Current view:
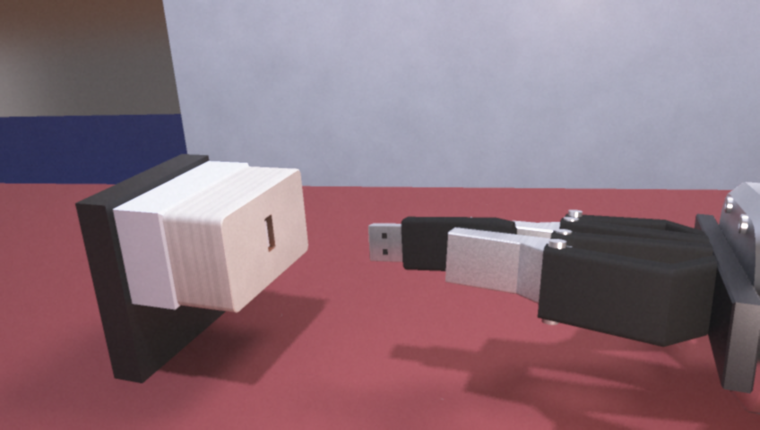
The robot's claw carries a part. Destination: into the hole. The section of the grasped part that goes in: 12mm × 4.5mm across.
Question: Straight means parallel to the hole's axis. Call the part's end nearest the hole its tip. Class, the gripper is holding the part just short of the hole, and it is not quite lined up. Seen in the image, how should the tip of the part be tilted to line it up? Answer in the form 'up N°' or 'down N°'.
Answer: up 3.3°

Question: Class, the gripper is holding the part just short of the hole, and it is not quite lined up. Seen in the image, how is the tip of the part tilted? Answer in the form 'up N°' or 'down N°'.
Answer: down 3.3°

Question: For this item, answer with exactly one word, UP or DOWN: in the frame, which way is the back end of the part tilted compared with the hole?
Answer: UP

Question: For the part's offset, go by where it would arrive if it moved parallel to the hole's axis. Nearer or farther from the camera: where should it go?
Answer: nearer

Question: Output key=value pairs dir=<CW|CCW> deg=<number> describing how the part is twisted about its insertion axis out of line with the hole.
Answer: dir=CW deg=11.4

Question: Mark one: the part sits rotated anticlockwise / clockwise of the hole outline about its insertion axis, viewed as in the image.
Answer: clockwise

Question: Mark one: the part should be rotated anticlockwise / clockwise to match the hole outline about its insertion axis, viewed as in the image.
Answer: anticlockwise
